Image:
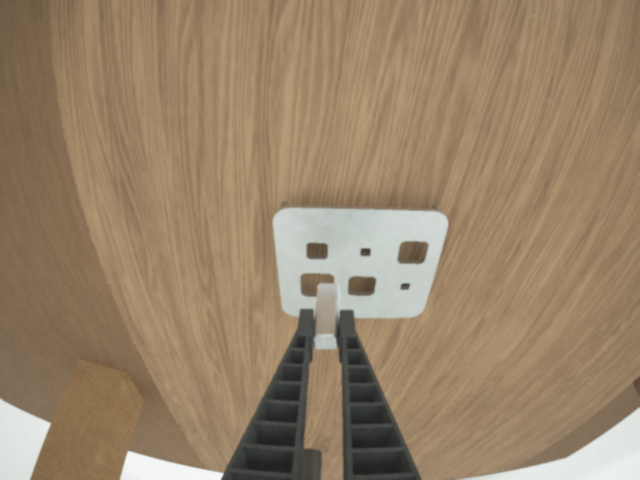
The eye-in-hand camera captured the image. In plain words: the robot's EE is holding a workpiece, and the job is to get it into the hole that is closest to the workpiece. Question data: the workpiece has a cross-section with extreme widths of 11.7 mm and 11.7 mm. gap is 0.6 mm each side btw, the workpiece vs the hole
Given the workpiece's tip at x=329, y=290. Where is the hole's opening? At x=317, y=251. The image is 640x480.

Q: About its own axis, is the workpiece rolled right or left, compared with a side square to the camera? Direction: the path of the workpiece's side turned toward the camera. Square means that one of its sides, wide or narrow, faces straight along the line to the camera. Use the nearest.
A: Left
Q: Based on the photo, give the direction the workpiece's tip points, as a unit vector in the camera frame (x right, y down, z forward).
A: [0.07, -0.62, 0.78]
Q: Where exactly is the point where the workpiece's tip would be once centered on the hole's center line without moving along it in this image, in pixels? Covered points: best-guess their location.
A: x=315, y=283
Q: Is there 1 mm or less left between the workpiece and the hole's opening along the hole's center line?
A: No
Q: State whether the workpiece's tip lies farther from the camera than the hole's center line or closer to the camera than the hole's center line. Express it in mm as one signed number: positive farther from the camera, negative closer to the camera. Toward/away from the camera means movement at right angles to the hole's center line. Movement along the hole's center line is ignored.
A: 4.3
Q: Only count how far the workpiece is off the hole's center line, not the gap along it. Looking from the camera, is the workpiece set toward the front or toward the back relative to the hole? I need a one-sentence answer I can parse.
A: It is set toward the back.
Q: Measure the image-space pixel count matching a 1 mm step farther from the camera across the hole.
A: 1.3
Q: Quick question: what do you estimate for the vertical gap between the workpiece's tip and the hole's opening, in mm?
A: 27.2 mm
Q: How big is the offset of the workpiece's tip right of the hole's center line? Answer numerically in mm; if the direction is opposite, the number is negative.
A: 7.7
